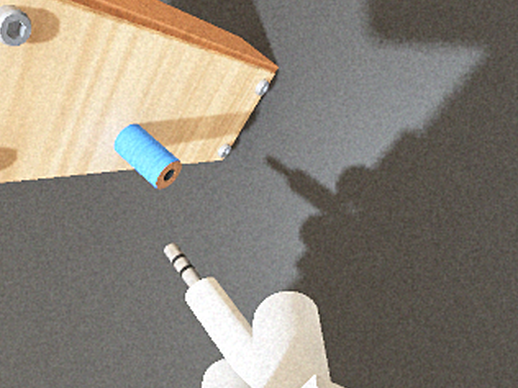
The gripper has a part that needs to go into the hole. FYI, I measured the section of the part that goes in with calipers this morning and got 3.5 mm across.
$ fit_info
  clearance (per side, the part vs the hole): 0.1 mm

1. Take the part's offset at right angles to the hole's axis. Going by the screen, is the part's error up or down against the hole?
The error is down on the screen.
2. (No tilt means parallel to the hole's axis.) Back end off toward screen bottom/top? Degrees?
Toward screen bottom, 8.3°
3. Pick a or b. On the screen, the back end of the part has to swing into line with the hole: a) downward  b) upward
b
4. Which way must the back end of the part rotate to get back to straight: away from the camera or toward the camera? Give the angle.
Away from the camera, 16.5°
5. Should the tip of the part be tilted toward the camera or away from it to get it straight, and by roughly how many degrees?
Toward the camera, 16.5°
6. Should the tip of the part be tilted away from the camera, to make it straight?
No
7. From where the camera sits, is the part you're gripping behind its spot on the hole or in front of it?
In front
